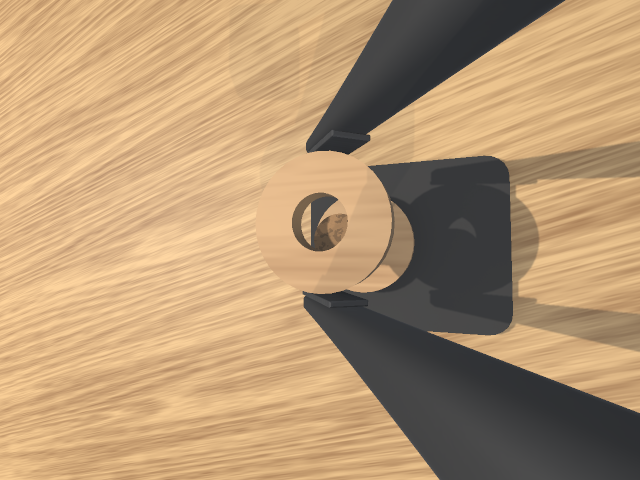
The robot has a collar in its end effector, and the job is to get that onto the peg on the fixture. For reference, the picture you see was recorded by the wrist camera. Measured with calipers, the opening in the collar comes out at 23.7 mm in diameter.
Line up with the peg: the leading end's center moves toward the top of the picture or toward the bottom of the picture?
Down
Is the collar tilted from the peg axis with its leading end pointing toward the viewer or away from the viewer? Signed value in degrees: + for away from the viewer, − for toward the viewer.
0
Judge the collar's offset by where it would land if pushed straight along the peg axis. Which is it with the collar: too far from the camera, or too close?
Too far from the camera, 5.9 mm.
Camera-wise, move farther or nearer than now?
Nearer
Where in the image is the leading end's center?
[326, 223]
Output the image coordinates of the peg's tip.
[339, 240]
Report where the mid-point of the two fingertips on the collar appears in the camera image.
[319, 224]
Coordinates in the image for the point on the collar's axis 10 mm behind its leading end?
[319, 222]
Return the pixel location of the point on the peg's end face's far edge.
[314, 235]
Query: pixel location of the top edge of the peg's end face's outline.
[343, 213]
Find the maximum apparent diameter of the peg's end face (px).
53
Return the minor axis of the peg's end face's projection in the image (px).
51
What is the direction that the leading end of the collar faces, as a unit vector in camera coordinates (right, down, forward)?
[0.32, 0.03, 0.95]
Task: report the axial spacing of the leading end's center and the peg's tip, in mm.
2.9
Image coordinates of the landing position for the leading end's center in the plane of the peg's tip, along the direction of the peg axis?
[328, 224]
